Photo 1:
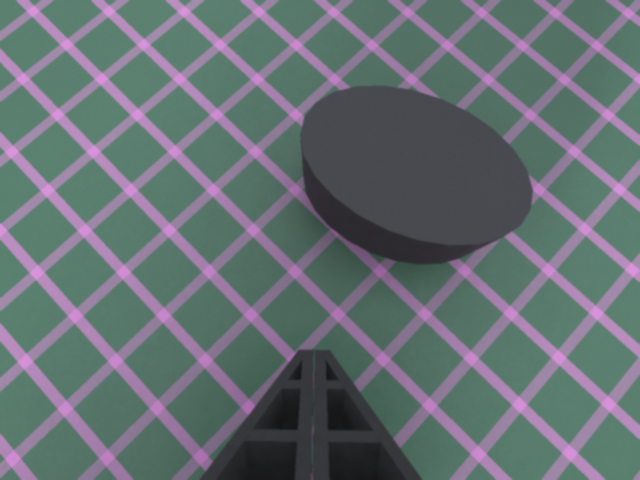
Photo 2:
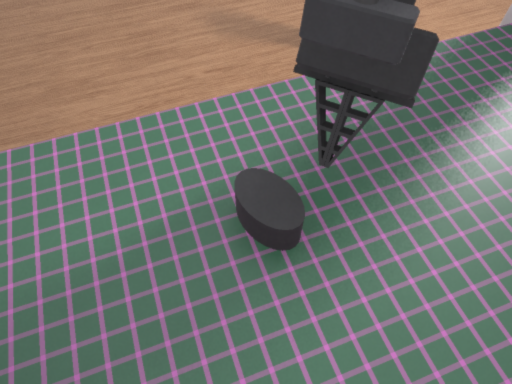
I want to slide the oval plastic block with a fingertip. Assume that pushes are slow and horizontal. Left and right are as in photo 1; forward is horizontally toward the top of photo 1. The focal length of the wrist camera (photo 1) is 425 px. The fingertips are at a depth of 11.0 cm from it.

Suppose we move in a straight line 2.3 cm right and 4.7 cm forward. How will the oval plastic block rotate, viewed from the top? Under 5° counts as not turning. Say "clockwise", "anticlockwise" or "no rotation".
no rotation
